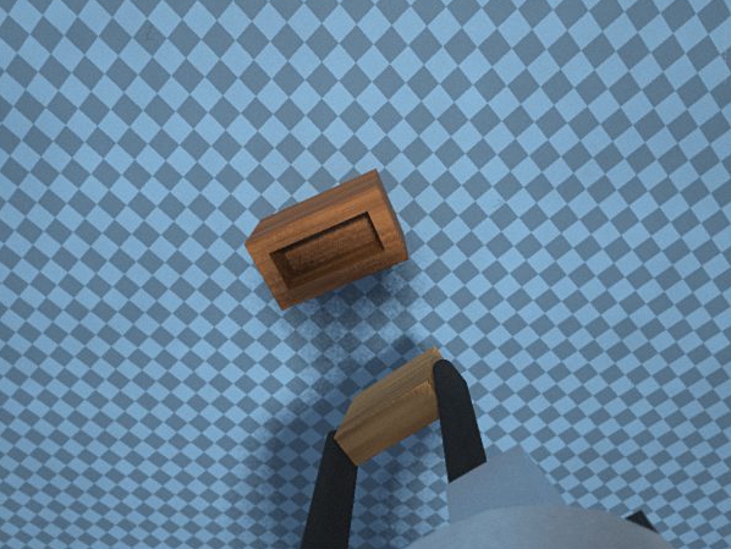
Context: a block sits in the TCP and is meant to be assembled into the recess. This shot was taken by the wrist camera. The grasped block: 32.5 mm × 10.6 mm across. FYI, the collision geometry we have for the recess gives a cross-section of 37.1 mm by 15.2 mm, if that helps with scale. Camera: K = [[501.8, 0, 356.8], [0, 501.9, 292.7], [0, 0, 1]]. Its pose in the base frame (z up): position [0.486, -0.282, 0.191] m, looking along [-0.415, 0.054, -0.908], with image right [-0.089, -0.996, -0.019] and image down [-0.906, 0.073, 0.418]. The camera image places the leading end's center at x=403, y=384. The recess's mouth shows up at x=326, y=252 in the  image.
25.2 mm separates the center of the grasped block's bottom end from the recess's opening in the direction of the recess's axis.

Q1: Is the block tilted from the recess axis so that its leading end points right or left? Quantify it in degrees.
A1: 12° right
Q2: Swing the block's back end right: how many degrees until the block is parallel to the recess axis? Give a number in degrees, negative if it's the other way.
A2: 12
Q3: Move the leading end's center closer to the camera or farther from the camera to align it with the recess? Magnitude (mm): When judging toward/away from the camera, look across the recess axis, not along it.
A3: 36.0 mm closer
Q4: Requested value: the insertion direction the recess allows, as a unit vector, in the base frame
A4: [0.00, 0.00, -1.00]
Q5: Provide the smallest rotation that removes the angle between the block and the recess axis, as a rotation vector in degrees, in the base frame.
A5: [11, -11, 0]
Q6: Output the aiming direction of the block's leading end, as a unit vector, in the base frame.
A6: [-0.19, -0.18, -0.96]
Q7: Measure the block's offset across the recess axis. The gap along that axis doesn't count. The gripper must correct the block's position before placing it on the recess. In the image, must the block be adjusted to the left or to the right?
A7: To the left
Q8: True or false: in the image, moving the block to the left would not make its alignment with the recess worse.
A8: True
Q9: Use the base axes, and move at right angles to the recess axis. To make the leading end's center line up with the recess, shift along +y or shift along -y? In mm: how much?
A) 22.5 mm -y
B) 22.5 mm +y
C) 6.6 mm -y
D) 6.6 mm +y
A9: B
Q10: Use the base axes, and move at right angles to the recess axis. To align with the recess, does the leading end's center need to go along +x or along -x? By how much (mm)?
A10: 38.4 mm +x
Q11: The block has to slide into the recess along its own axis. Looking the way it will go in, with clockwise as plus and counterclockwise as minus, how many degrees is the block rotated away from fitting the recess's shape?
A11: -15°
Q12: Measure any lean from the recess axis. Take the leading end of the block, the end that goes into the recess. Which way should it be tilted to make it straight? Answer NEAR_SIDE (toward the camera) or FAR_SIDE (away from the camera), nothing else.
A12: NEAR_SIDE
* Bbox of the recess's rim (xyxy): [268, 210, 385, 290]
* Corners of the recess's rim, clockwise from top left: x=268, y=253, x=367, y=210, x=385, y=250, x=288, y=290
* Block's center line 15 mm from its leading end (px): x=396, y=404
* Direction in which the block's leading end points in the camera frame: [0.22, -0.24, 0.95]
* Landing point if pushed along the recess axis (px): x=398, y=344
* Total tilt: 15°
